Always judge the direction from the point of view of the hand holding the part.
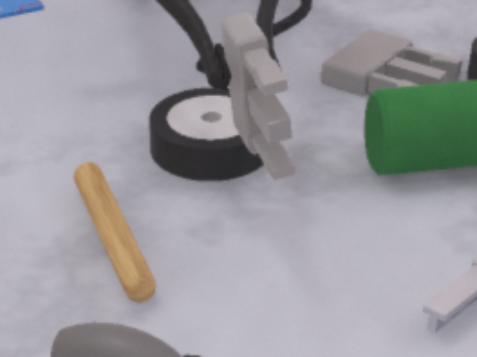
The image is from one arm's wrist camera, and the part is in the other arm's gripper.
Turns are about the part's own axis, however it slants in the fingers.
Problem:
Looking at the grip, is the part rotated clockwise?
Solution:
Yes
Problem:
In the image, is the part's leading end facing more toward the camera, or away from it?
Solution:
Toward
